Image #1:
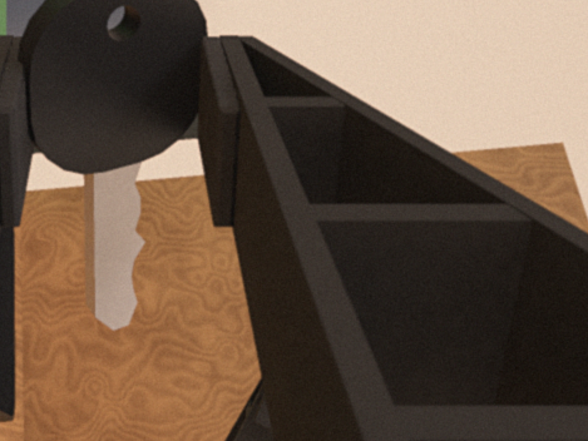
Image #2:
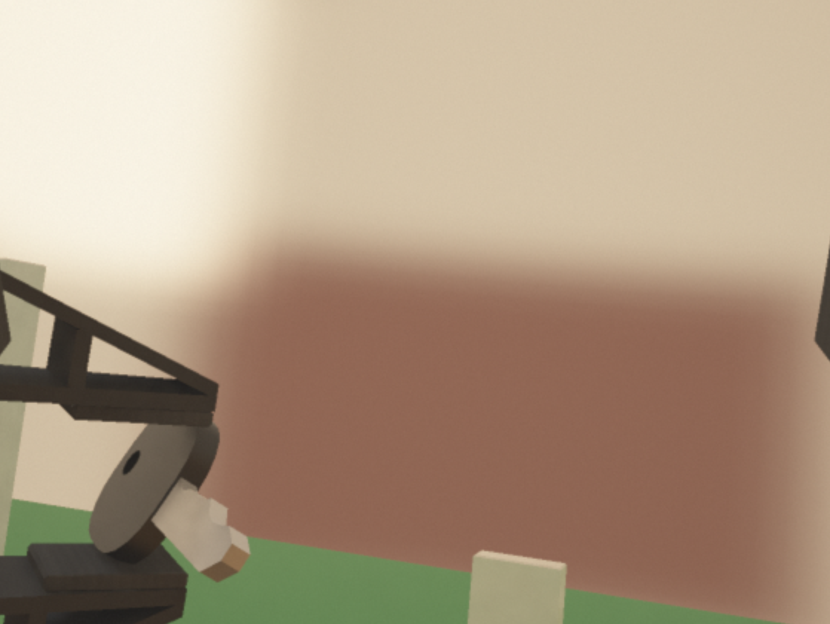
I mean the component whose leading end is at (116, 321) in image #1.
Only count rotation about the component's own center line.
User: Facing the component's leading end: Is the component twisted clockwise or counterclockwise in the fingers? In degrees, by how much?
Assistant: Clockwise, 28 degrees
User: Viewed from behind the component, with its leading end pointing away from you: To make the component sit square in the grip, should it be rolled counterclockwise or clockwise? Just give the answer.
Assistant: Clockwise
